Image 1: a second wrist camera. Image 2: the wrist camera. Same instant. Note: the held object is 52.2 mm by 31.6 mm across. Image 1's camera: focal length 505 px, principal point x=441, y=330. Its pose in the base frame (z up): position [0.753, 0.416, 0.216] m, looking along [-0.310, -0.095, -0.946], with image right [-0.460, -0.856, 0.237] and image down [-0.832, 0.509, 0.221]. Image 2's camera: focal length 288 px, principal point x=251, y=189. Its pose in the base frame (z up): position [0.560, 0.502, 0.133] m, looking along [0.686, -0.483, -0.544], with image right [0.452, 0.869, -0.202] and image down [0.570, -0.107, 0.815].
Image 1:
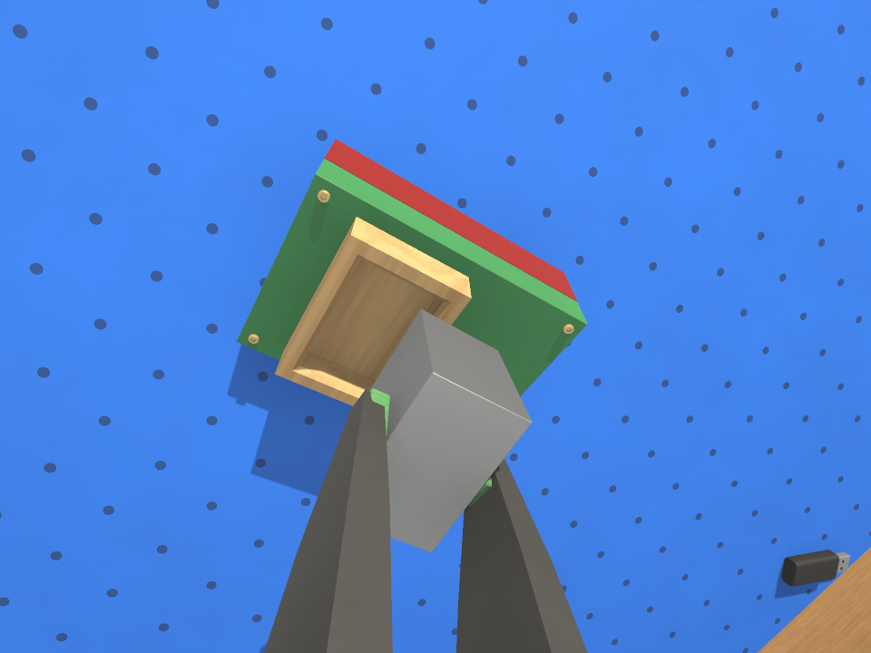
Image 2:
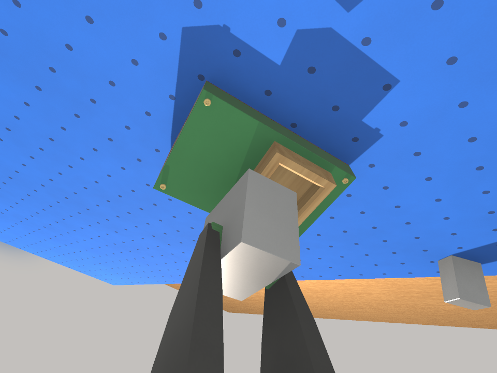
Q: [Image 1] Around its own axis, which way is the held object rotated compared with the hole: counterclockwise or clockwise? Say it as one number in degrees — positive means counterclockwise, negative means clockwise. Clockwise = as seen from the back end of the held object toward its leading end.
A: -1

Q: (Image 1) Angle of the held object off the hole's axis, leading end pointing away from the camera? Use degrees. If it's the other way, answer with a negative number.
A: 12

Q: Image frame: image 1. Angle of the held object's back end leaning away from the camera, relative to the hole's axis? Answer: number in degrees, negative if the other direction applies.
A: -12

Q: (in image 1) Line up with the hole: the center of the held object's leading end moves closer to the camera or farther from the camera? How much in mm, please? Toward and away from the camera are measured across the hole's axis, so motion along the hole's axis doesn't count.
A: Closer, 9.8 mm

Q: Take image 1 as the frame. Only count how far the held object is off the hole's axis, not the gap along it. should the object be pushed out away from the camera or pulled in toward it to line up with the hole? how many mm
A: pulled in toward the camera, 9.8 mm

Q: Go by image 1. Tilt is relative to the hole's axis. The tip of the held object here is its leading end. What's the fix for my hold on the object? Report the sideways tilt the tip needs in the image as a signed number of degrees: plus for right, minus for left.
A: 3°

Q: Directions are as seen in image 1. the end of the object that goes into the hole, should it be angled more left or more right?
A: right

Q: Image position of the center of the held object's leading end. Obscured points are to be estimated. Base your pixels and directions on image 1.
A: x=421, y=388

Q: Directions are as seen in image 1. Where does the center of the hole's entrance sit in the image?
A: x=368, y=338

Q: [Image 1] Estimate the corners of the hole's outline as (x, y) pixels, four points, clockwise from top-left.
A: x=360, y=261, x=443, y=304, x=374, y=400, x=298, y=369

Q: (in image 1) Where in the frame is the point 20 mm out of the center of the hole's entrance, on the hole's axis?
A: x=362, y=372

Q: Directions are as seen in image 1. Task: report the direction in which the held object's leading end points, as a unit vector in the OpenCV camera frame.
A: [-0.10, -0.39, 0.91]

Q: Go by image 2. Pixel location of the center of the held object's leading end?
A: x=248, y=205

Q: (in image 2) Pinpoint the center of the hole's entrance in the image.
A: x=277, y=206

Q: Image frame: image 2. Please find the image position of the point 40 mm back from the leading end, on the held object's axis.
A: x=242, y=266

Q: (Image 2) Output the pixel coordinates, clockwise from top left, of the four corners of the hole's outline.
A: x=279, y=166, x=321, y=188, x=274, y=240, x=236, y=223

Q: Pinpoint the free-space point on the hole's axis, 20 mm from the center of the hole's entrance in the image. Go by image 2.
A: x=280, y=227

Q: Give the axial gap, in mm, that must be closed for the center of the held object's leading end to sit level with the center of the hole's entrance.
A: 14.3 mm

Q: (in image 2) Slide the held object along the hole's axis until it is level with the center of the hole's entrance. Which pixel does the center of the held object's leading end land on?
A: x=248, y=192

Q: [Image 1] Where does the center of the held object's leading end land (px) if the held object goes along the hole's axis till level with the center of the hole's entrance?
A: x=421, y=363

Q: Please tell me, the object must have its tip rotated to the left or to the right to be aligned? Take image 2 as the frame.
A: To the left.

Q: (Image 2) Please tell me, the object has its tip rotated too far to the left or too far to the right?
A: Too far to the right.

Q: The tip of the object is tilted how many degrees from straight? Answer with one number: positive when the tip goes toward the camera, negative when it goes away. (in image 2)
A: +11°
